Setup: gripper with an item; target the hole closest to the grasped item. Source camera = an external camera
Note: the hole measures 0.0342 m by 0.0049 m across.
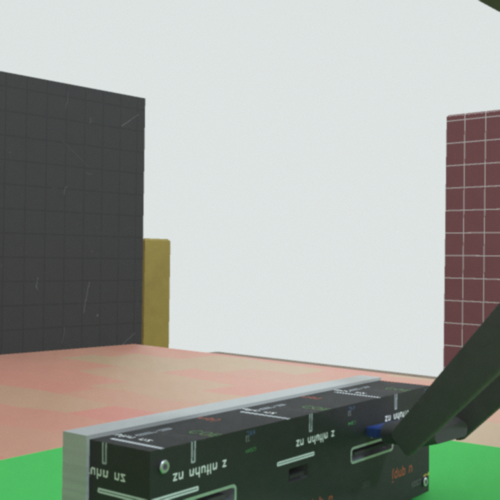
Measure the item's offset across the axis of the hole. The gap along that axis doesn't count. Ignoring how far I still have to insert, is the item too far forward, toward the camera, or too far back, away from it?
It's too far back.
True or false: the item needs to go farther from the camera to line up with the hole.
False
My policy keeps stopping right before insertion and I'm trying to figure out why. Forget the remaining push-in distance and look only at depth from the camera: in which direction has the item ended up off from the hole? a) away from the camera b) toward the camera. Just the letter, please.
a
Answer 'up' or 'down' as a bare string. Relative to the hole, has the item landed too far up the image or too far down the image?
up
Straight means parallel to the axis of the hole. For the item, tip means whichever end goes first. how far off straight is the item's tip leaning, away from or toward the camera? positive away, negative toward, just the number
+5°
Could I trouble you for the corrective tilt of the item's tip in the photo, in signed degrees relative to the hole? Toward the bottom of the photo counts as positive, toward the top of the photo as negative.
-2°
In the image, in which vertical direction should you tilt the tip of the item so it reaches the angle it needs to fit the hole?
Up
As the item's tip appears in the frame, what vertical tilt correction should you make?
Tip tilted up
